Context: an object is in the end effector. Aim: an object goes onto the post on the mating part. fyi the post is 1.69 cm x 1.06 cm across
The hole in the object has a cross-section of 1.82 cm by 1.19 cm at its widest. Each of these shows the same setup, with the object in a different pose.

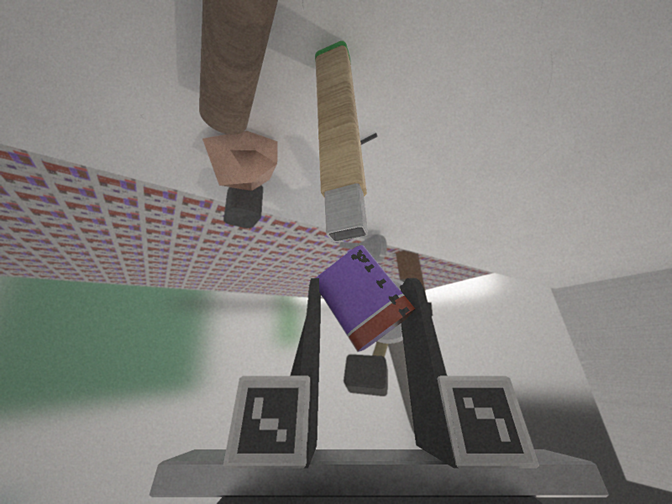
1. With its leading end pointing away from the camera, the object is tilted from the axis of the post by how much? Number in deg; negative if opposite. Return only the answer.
7
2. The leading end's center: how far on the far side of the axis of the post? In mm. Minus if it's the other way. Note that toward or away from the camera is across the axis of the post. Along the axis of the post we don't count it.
-9.8
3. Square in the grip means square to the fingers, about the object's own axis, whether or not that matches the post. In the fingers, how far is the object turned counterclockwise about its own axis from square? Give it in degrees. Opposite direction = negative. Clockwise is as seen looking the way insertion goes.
21
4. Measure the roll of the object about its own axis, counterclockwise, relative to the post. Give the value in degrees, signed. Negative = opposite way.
-1
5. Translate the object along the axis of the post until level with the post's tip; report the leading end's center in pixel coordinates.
(338, 224)
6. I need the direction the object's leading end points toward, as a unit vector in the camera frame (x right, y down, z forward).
[-0.54, -0.73, 0.43]

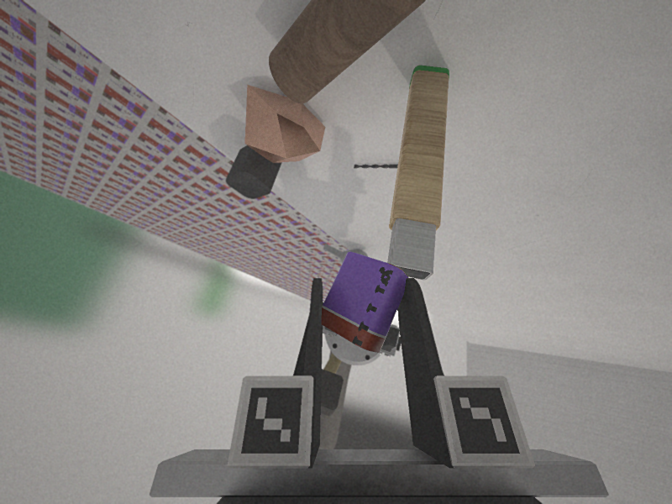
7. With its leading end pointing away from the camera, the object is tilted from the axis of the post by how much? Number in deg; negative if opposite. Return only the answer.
-8
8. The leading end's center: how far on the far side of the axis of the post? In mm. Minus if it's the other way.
-12.8
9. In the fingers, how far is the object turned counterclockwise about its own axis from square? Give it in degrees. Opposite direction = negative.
33
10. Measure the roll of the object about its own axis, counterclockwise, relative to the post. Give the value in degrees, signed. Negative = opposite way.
29
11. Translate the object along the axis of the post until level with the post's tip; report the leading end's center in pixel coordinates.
(379, 256)
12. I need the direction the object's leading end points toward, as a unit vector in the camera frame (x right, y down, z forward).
[0.43, -0.89, 0.17]

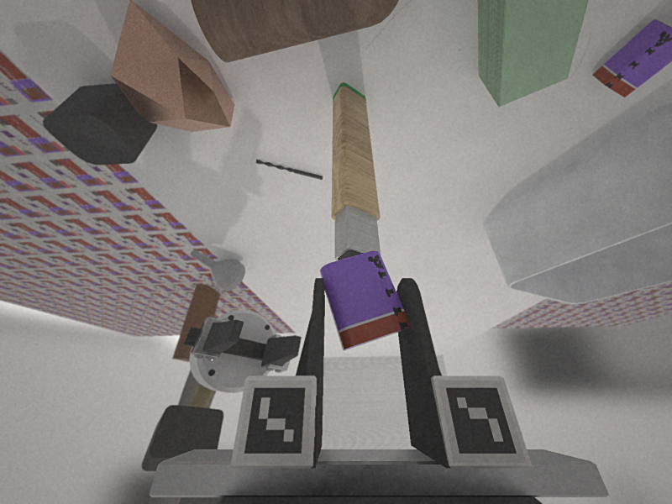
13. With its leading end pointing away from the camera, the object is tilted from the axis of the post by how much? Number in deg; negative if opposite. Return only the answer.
-8
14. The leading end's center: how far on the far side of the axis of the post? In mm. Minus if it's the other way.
-6.1
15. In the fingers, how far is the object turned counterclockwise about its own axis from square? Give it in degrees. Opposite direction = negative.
-1
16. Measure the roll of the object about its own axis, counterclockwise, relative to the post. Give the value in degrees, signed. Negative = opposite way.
31
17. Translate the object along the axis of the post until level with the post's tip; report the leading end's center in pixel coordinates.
(348, 251)
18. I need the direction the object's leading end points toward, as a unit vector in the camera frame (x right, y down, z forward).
[-0.30, -0.87, 0.39]

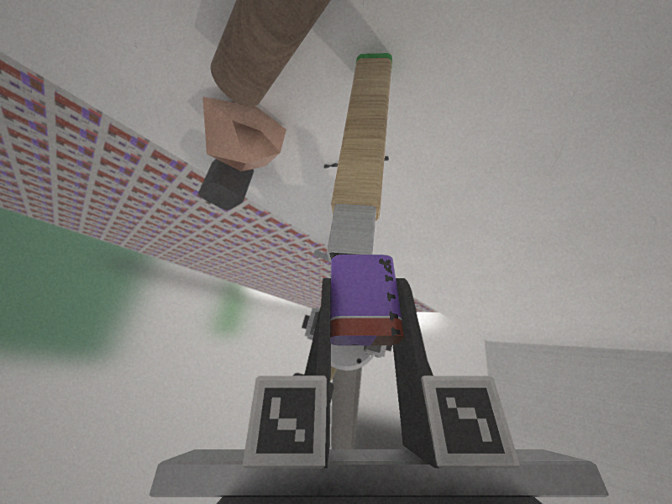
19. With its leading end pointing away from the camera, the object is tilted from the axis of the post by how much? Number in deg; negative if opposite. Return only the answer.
7
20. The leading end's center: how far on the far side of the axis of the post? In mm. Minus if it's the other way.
-0.9
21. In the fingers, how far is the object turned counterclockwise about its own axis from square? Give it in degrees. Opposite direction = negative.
0
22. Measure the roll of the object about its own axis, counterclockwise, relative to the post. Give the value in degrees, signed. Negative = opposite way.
-5
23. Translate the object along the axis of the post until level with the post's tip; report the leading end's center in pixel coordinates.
(361, 259)
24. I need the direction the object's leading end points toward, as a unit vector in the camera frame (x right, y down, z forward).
[0.00, -0.85, 0.52]

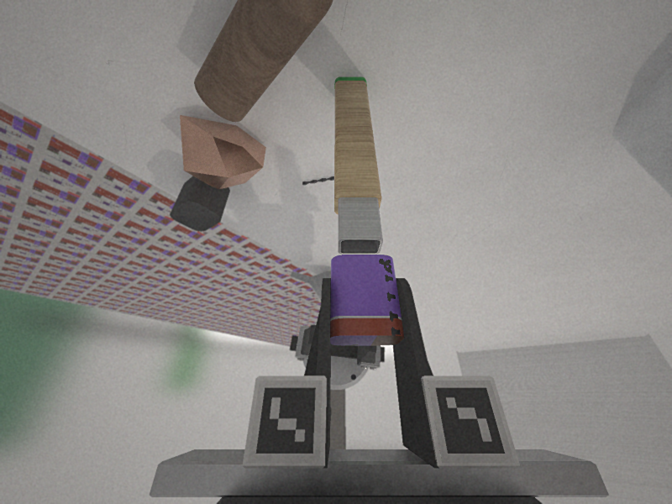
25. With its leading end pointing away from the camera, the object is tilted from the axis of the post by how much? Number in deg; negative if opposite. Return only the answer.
0
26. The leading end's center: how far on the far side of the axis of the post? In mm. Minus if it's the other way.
0.0
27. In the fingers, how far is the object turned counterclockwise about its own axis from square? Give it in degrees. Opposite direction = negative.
0
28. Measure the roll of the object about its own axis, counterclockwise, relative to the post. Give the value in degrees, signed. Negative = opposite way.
0
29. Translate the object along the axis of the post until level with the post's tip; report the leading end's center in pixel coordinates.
(359, 247)
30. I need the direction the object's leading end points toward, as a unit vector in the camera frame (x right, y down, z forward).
[0.00, -0.85, 0.52]

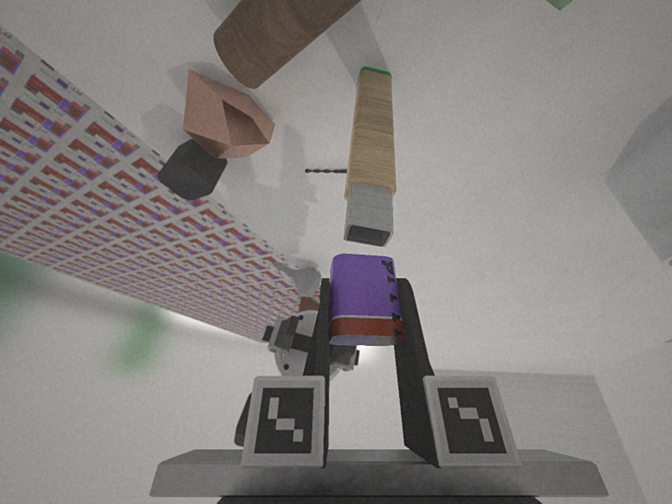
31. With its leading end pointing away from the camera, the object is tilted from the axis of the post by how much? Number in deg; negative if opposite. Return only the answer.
-1
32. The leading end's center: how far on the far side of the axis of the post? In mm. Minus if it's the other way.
6.5
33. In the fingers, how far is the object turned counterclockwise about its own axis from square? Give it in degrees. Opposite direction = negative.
-8
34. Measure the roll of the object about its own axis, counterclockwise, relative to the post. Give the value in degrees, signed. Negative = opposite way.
1
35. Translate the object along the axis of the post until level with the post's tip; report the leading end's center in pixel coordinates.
(362, 245)
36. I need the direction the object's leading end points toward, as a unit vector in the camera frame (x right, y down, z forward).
[0.00, -0.85, 0.52]

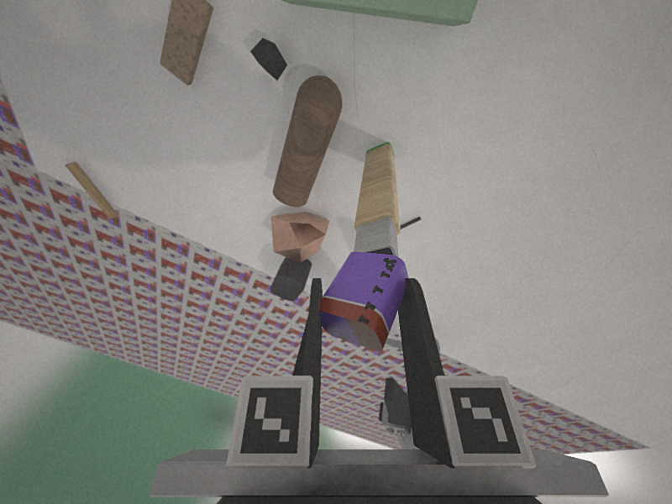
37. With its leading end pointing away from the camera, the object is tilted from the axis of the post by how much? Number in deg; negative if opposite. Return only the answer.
-6
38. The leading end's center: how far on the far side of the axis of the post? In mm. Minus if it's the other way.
-3.4
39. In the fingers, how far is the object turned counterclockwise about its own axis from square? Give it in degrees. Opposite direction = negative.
23
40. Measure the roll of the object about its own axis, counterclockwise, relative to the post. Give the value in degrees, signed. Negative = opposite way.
-6
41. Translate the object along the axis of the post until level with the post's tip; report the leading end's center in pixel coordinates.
(378, 253)
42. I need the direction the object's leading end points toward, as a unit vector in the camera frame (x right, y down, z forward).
[0.47, -0.68, 0.57]

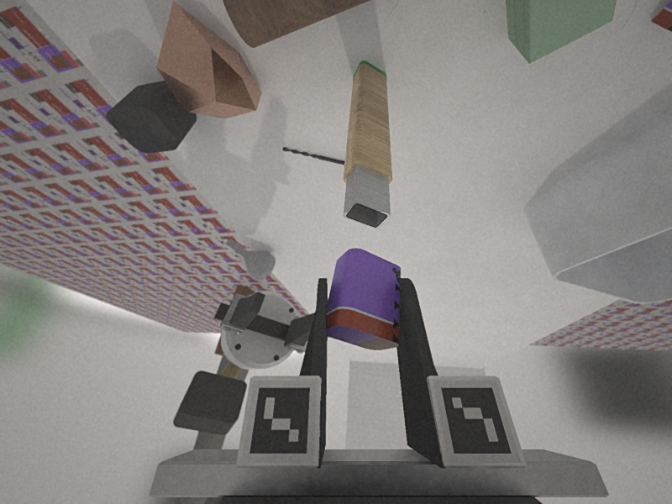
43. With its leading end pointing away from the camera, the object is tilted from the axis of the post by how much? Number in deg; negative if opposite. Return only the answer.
2
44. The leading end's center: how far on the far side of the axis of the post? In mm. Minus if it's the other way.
5.3
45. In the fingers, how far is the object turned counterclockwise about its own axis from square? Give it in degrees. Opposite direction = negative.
-27
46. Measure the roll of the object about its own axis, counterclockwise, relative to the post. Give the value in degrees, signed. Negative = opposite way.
-2
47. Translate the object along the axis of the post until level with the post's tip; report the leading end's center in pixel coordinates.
(368, 224)
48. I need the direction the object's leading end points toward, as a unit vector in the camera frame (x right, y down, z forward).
[0.18, -0.82, 0.55]
